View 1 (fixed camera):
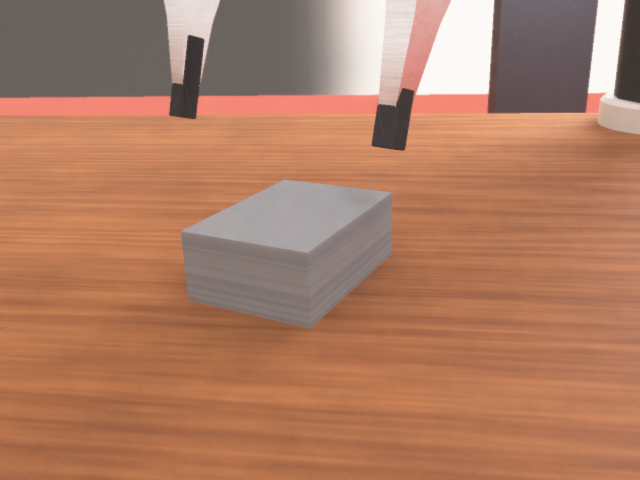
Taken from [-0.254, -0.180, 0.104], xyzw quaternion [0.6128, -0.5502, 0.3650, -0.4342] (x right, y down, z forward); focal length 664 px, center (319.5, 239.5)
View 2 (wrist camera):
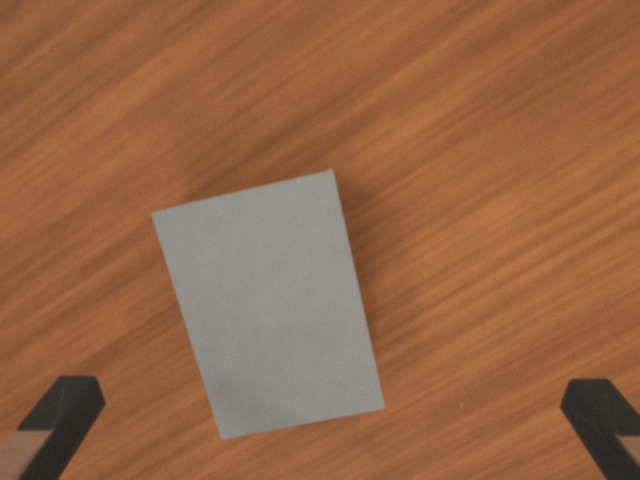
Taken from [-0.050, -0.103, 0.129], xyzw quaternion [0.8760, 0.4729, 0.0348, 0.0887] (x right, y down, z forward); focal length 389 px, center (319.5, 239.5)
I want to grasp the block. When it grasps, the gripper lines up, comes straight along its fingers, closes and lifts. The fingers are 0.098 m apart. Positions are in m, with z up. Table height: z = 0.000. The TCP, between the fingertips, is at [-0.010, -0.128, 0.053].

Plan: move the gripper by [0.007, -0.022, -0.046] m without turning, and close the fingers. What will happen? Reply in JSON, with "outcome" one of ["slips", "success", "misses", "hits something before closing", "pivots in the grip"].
{"outcome": "success"}
